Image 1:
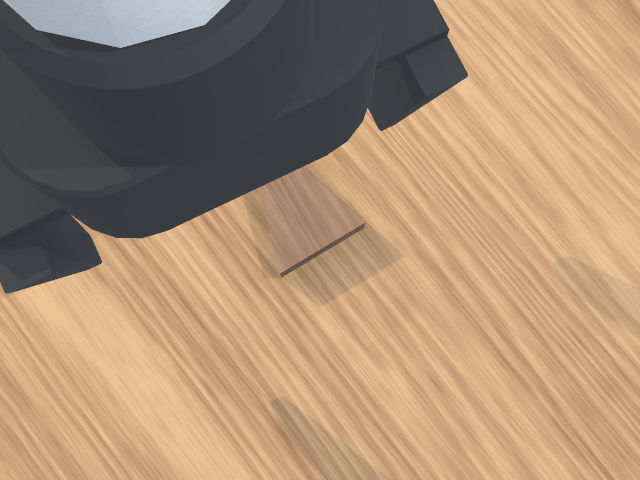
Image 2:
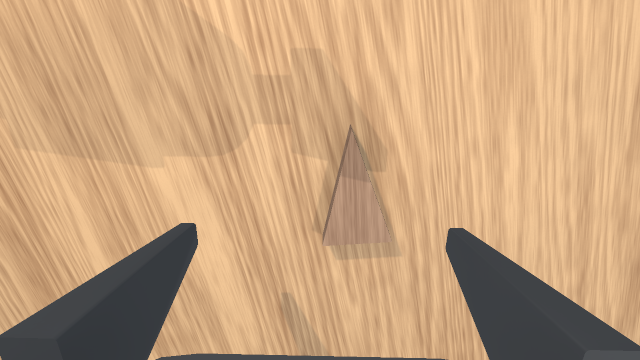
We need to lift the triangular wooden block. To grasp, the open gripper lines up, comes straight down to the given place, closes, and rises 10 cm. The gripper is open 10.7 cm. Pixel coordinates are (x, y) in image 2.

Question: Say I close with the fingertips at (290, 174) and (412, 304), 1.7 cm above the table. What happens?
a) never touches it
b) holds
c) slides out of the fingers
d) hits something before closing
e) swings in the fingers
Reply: a
